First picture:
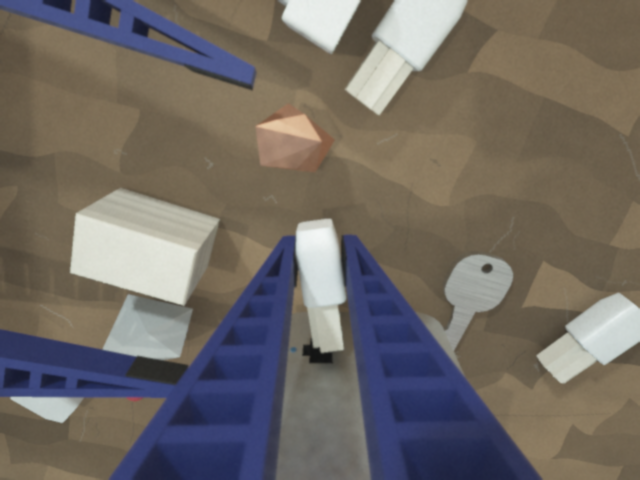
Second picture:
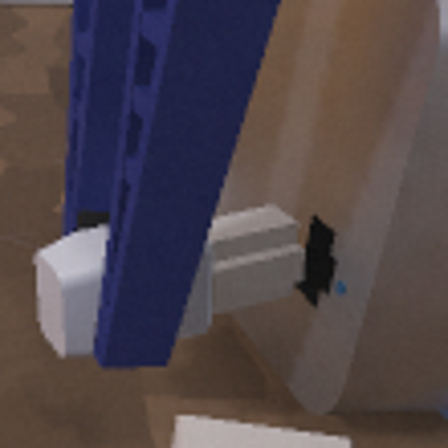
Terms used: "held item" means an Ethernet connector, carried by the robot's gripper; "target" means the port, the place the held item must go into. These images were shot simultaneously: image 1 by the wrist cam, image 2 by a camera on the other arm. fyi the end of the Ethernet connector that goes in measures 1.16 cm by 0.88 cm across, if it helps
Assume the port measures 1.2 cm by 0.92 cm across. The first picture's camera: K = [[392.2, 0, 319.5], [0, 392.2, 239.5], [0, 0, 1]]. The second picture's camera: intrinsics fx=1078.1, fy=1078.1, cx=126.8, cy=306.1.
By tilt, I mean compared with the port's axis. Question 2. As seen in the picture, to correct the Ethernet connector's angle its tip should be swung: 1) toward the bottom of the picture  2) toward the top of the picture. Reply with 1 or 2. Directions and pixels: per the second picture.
1
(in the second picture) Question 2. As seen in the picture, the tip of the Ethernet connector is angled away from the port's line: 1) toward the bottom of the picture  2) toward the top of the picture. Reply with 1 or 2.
2
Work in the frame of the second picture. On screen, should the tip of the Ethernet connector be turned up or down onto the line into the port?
down
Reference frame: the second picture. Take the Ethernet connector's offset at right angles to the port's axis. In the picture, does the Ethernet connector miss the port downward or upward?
It misses upward in the picture.
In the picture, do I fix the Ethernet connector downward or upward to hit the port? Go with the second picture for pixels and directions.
Fix it downward in the picture.
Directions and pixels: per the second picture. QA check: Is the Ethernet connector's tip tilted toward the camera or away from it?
The tip is tilted 3° away from the camera.
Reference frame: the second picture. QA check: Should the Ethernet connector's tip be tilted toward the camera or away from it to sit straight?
The tip should be tilted 3° toward the camera.
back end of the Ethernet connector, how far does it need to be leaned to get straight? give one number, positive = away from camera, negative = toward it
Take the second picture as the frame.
+3°
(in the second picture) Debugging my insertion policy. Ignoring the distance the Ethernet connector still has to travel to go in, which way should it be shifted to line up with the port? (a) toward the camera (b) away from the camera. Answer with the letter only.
a
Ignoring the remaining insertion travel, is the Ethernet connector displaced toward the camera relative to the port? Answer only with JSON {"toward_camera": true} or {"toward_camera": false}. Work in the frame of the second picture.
{"toward_camera": false}
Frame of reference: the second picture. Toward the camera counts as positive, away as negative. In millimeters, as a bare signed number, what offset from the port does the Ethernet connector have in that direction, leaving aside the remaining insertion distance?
-3
